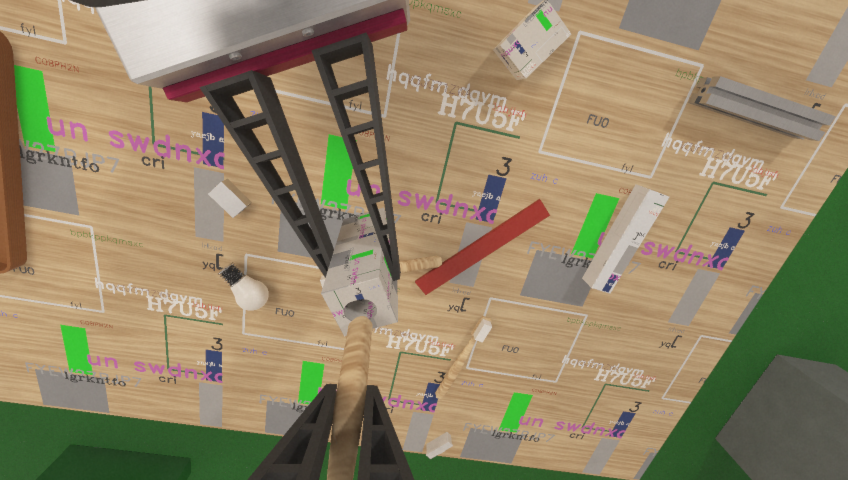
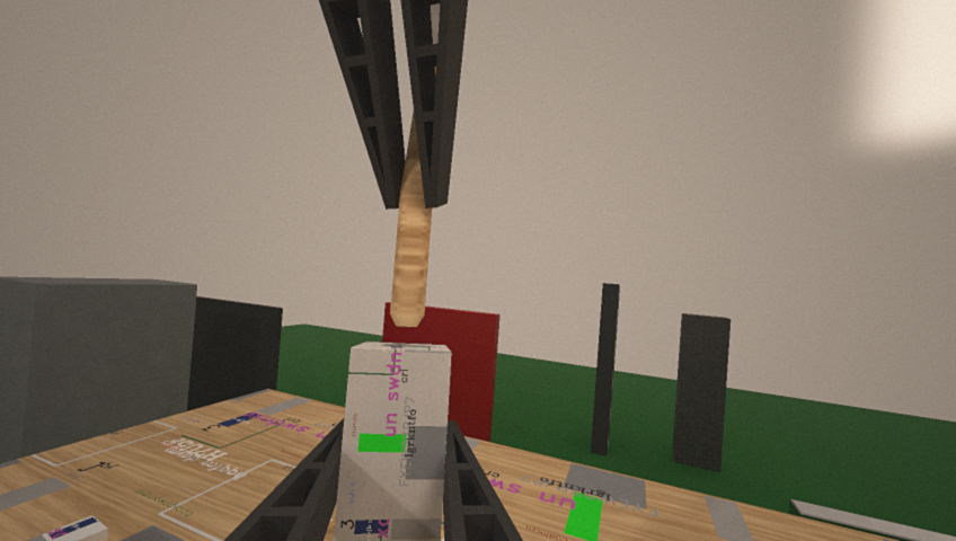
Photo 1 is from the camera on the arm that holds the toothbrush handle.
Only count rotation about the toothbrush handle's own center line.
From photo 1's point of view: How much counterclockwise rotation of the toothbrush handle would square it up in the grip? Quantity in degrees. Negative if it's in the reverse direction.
-23
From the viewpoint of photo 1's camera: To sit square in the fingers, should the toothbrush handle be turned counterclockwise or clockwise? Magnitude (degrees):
23° clockwise
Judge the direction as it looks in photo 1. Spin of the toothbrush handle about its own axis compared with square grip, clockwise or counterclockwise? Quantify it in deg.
23° counterclockwise
